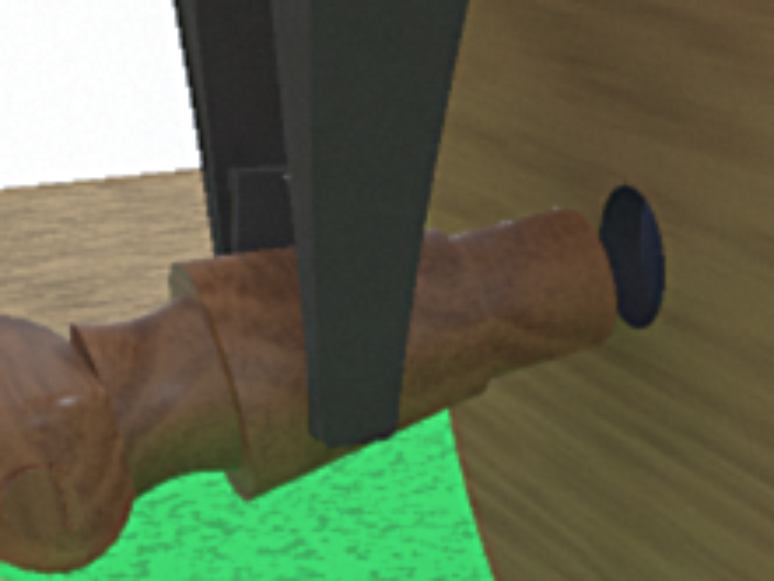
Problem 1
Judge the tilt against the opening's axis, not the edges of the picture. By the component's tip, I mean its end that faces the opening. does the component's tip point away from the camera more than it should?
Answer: no

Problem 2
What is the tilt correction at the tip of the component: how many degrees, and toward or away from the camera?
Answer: 2° away from the camera

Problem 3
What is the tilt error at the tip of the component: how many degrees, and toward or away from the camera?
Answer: 2° toward the camera

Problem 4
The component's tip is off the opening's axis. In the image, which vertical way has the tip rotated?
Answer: Up

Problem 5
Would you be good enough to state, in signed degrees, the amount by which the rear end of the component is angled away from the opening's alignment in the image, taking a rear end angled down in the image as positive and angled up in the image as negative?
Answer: +8°

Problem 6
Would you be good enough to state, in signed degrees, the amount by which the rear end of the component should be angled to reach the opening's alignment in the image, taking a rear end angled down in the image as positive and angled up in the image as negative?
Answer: -8°

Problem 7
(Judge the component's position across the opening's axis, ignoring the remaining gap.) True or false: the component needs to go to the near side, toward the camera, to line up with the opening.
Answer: True

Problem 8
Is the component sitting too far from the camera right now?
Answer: Yes

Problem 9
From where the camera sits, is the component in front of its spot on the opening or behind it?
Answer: behind

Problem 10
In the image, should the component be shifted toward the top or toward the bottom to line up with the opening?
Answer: Toward the top

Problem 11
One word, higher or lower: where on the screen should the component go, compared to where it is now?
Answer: higher

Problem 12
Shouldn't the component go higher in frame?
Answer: Yes
